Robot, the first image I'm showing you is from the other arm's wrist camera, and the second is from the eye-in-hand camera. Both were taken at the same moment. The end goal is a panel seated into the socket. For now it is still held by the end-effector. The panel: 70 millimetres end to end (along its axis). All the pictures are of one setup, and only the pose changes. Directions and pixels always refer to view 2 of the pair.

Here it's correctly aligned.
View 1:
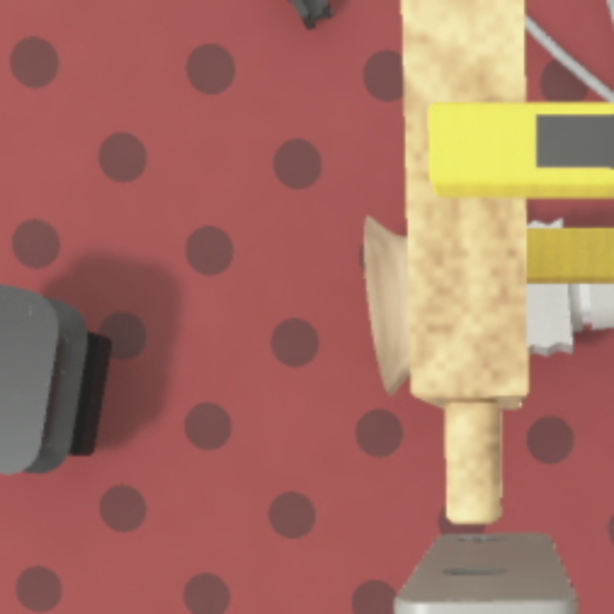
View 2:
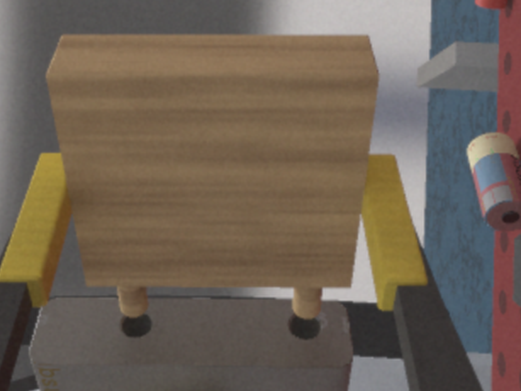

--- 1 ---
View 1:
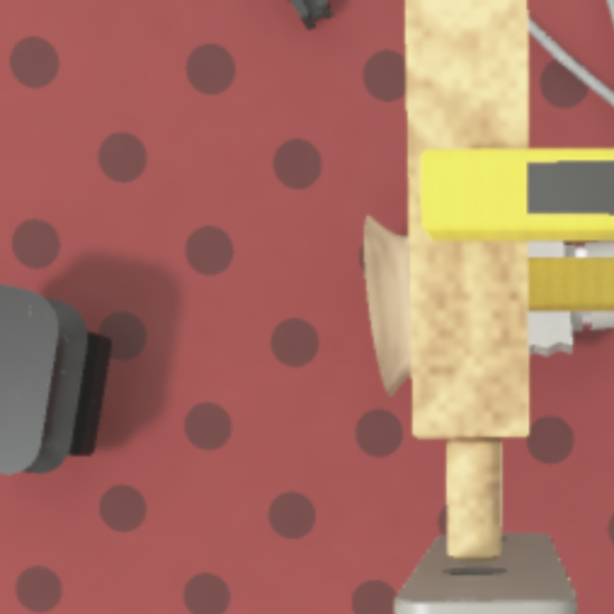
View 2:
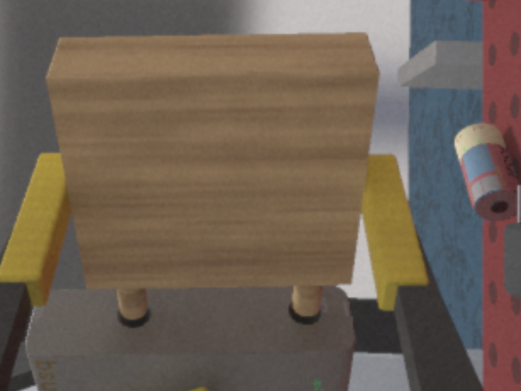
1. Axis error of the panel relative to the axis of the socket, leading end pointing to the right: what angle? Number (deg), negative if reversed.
0
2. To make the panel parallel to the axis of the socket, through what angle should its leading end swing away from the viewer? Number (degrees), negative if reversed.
0
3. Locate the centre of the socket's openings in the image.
(220, 312)
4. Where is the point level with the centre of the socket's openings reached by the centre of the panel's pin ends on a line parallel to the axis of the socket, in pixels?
(220, 312)

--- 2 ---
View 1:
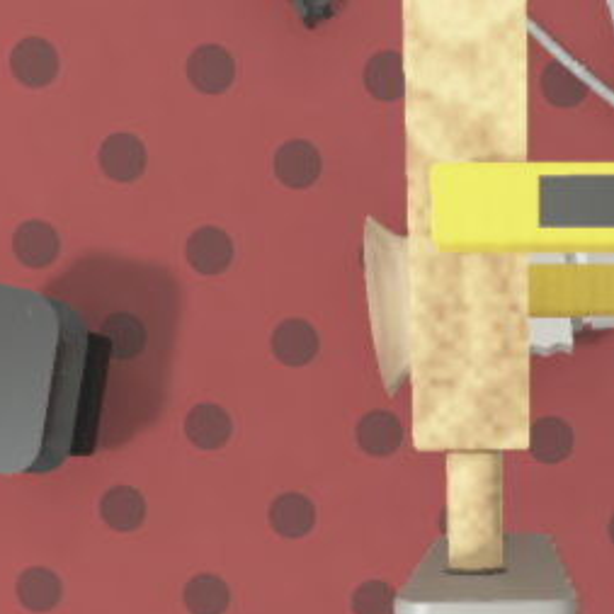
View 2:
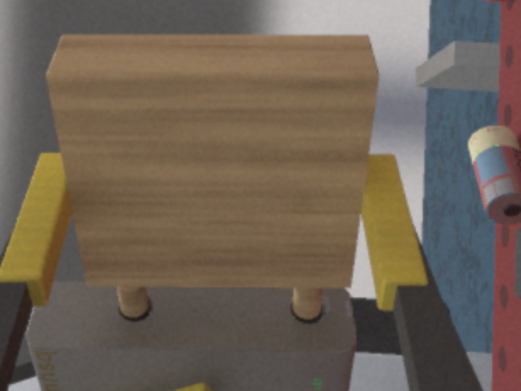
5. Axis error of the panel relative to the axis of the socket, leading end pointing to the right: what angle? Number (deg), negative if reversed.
0
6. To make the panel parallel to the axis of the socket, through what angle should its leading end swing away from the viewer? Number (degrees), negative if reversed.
0
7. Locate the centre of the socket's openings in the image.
(221, 308)
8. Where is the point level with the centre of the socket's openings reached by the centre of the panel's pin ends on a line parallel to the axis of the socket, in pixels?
(220, 308)

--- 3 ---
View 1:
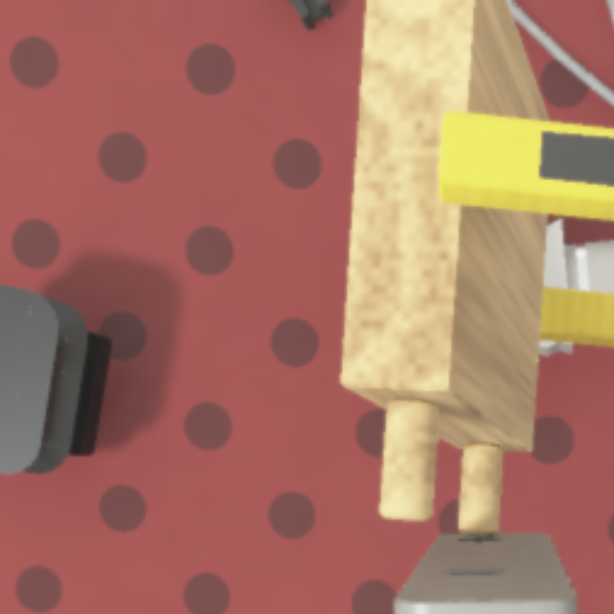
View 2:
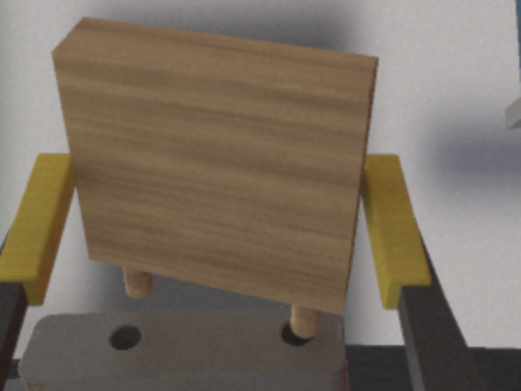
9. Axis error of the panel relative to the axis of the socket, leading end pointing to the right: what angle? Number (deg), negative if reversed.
-6
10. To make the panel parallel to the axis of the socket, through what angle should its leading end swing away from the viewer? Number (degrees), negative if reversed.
-6
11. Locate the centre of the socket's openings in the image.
(210, 334)
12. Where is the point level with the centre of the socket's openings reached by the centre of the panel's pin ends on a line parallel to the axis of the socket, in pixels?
(222, 318)
